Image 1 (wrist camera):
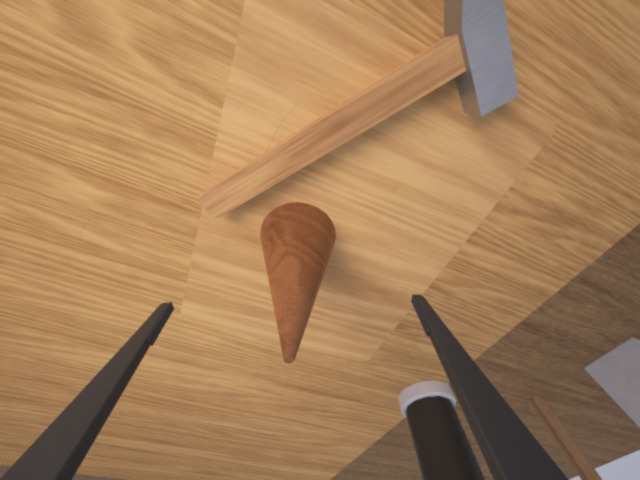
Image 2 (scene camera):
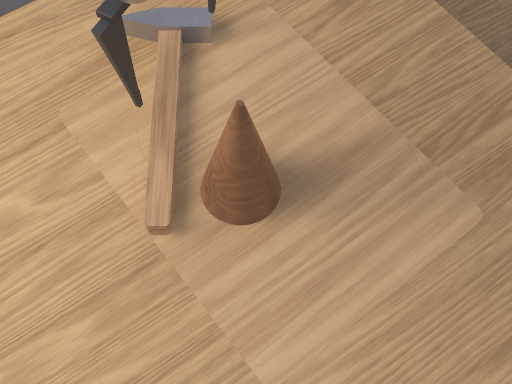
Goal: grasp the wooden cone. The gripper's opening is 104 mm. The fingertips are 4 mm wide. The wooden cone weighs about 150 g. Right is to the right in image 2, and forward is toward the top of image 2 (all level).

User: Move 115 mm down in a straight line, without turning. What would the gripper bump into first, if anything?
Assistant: Nothing
